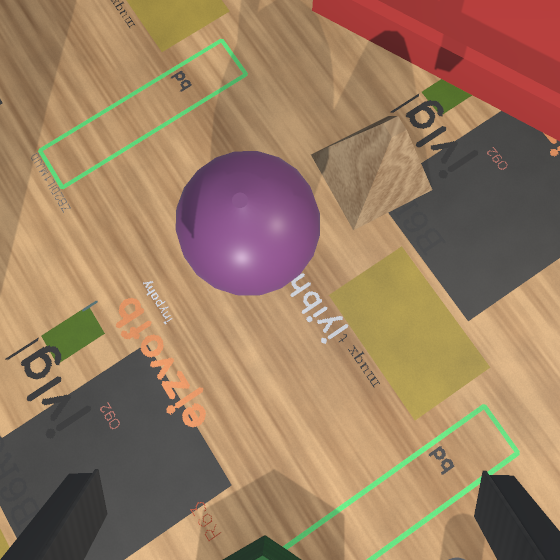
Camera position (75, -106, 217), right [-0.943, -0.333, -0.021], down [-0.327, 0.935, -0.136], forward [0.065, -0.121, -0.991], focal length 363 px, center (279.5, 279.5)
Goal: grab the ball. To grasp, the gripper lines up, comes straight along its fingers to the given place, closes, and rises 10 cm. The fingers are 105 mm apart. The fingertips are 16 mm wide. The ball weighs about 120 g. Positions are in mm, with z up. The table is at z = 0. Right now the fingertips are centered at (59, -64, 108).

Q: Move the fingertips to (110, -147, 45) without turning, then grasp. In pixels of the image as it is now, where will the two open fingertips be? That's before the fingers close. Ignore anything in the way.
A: (141, 226) and (355, 224)

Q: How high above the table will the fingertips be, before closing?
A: 45 mm

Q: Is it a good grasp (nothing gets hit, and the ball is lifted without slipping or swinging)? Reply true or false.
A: true

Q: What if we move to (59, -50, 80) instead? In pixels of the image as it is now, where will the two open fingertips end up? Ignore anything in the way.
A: (128, 494) and (426, 495)

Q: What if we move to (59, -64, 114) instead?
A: (91, 502) and (490, 504)

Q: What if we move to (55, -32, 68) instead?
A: (134, 532) and (411, 534)

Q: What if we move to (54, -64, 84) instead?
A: (150, 466) and (456, 468)
